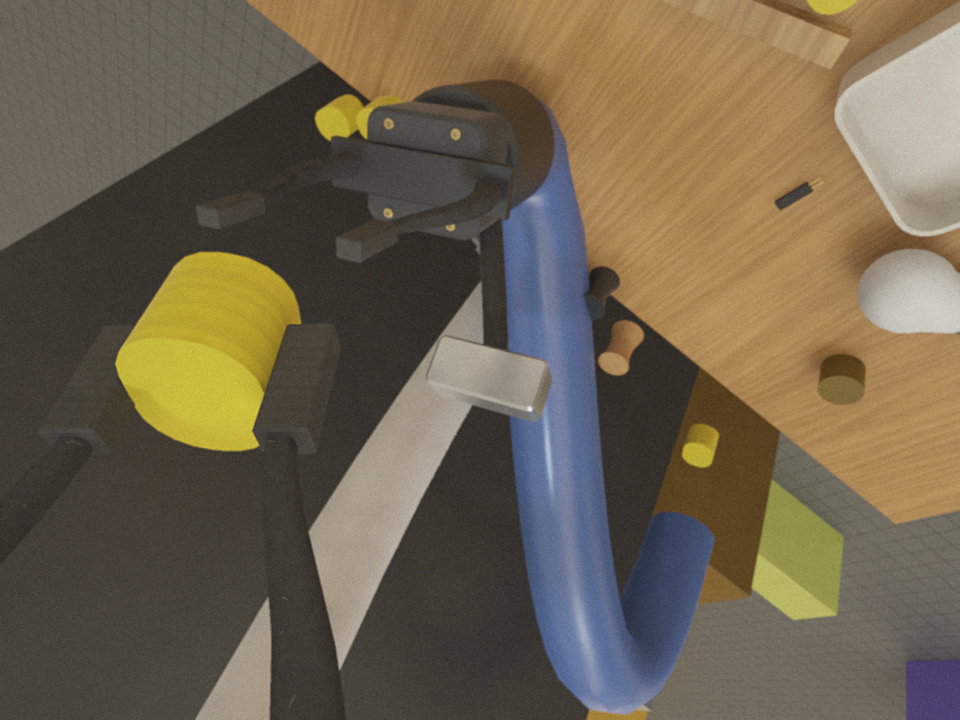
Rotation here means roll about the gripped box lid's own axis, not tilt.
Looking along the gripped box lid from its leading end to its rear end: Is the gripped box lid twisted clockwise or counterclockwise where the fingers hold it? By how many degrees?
Counterclockwise, 7°
